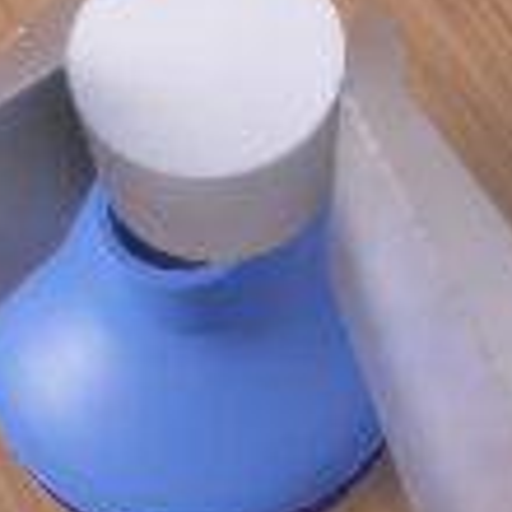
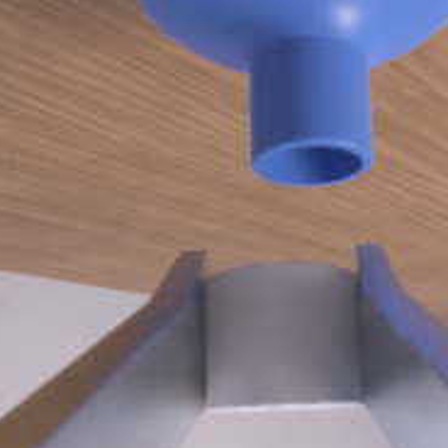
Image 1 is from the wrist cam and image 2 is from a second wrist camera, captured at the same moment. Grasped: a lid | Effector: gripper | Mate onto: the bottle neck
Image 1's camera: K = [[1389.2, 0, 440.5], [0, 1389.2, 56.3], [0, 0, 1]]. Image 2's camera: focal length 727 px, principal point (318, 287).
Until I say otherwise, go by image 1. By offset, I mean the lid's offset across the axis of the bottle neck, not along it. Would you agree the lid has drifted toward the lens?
Yes

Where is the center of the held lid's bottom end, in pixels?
(220, 149)

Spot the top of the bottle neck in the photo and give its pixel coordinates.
(182, 199)

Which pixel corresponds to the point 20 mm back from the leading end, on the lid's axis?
(207, 53)

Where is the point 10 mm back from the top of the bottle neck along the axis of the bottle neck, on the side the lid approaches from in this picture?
(174, 164)

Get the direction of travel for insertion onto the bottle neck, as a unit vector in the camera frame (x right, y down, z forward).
[-0.08, 0.47, 0.88]

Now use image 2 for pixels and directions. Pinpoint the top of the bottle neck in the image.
(312, 166)

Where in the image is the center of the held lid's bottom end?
(281, 279)

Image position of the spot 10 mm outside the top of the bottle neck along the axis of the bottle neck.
(315, 223)

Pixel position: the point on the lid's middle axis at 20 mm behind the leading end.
(285, 405)

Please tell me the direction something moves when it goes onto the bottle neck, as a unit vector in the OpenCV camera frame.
[-0.04, -0.98, 0.21]

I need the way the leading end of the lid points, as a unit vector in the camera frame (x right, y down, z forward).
[-0.04, -0.98, 0.19]

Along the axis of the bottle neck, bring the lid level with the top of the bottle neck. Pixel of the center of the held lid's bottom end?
(277, 163)

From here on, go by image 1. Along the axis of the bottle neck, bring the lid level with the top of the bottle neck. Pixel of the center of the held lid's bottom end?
(230, 221)

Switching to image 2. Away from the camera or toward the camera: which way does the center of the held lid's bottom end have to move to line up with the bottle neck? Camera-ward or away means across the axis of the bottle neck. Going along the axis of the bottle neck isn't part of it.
Away

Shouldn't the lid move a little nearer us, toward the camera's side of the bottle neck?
No
